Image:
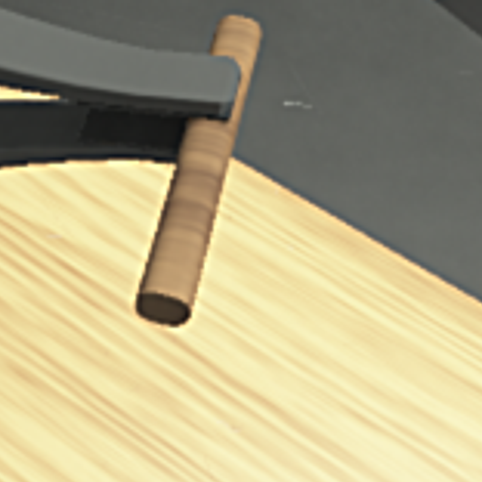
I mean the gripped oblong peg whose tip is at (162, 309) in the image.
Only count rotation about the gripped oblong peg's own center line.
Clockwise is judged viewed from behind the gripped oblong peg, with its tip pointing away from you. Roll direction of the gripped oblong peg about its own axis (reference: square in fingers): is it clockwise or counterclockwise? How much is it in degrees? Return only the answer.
counterclockwise, 9 degrees
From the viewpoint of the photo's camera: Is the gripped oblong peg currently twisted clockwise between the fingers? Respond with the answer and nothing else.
yes
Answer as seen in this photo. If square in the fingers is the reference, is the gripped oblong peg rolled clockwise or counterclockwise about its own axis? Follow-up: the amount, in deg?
clockwise, 9 degrees
